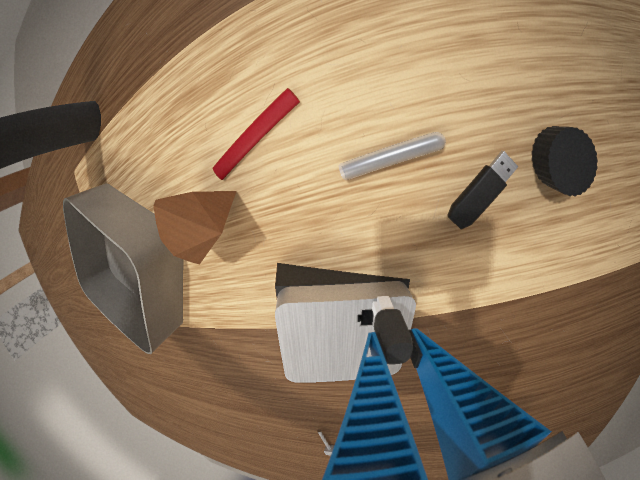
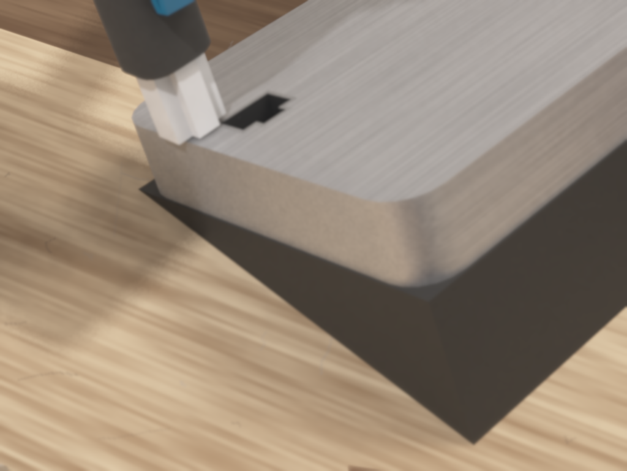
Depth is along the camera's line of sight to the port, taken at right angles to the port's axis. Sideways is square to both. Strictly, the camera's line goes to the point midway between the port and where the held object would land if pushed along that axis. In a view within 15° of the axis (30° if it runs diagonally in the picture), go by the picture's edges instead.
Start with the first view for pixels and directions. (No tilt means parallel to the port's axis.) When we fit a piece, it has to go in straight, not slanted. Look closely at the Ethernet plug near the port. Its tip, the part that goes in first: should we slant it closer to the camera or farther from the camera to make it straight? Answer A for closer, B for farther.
A
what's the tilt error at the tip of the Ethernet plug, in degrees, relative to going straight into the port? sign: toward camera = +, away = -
-3.2°
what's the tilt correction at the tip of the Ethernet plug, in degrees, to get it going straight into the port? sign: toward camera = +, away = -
+3.2°
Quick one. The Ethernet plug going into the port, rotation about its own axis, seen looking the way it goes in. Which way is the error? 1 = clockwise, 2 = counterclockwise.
1
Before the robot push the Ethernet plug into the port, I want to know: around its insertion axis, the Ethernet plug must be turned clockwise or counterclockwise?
Counterclockwise
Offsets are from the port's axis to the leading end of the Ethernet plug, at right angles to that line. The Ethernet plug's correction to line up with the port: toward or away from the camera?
Away
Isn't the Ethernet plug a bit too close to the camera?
Yes
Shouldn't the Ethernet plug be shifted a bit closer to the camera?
No
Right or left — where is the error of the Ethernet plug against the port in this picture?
Right
